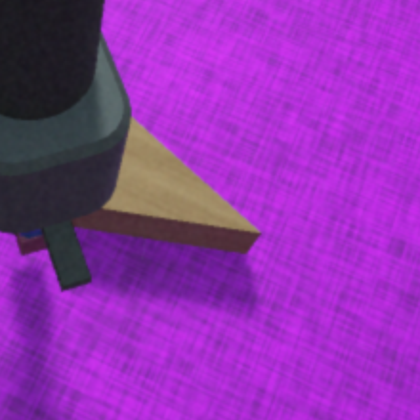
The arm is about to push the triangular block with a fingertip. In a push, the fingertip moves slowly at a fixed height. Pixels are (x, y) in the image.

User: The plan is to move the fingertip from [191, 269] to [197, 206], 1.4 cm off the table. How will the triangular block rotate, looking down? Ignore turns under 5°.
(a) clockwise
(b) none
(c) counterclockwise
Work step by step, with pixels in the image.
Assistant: In the image, it goes mostly up.
The center of mass is at [142, 190].
The push's line passes right of the center of mass.
Pushing up, right of the center of mass, turns it counterclockwise.
Answer: c
